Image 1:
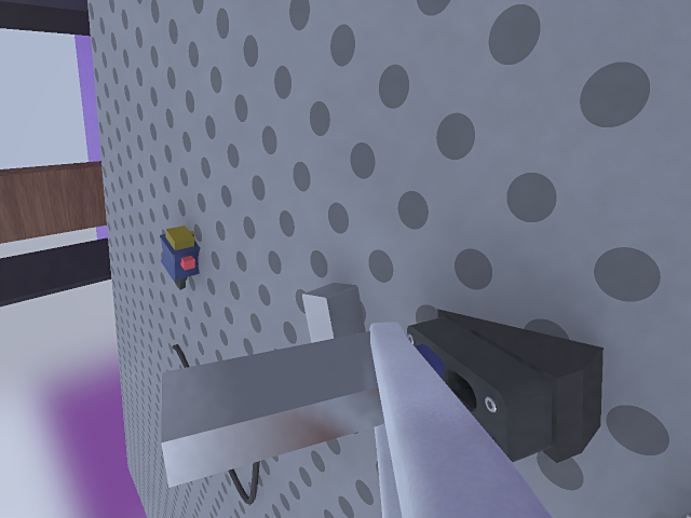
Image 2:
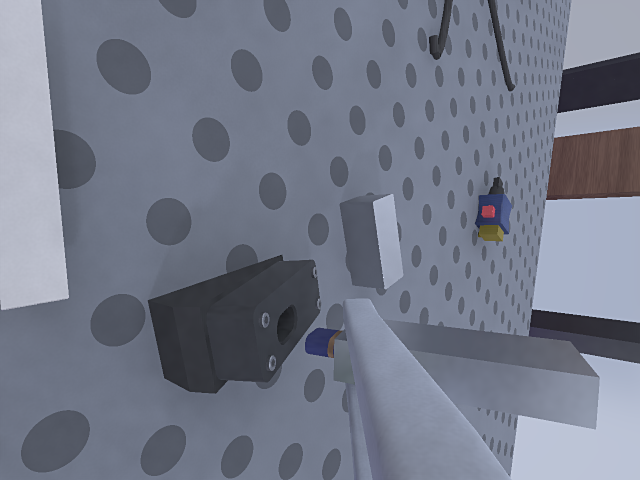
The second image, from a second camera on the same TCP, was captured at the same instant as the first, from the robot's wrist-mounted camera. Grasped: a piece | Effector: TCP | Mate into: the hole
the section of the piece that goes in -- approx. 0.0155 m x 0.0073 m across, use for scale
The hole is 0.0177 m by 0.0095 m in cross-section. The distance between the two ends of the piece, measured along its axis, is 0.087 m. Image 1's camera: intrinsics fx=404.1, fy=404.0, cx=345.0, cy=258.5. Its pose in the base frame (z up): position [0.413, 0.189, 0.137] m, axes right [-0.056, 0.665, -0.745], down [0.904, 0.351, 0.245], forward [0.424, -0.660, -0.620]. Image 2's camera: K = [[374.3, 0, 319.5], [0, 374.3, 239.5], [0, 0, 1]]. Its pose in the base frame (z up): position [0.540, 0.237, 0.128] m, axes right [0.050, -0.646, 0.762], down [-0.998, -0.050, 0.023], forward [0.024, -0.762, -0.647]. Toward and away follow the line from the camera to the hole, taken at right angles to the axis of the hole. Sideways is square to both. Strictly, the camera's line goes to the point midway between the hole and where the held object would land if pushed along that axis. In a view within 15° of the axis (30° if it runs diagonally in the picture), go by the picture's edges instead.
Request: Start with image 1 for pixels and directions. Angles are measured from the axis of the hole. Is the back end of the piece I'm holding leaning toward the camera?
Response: Yes.
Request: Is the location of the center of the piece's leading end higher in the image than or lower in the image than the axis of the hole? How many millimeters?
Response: Higher, 11.9 mm
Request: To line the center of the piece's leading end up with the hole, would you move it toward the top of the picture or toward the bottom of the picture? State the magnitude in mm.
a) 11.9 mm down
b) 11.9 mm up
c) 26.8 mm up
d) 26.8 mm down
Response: a
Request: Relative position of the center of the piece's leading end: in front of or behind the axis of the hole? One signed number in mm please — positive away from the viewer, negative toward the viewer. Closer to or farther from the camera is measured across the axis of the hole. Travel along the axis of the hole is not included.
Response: 0.3
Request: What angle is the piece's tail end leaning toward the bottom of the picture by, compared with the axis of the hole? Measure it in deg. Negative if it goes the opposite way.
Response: -2
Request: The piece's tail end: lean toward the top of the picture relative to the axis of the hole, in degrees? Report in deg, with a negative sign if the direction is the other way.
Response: 2
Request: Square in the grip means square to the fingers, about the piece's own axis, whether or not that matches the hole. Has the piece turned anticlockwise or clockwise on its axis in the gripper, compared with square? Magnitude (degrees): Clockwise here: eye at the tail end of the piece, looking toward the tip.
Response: Clockwise, 8 degrees
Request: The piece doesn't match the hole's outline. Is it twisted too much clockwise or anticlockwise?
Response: clockwise
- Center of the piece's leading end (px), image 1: [432, 359]
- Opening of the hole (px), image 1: [459, 388]
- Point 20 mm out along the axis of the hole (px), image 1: [408, 405]
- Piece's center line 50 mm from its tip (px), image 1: [295, 393]
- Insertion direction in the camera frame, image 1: [0.94, -0.19, 0.28]
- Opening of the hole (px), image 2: [287, 323]
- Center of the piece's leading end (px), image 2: [312, 340]
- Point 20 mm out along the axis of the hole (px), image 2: [340, 324]
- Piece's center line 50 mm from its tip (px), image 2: [450, 360]
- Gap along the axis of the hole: 6.0 mm
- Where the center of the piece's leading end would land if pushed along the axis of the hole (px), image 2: [297, 339]
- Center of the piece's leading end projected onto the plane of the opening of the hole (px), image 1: [447, 355]
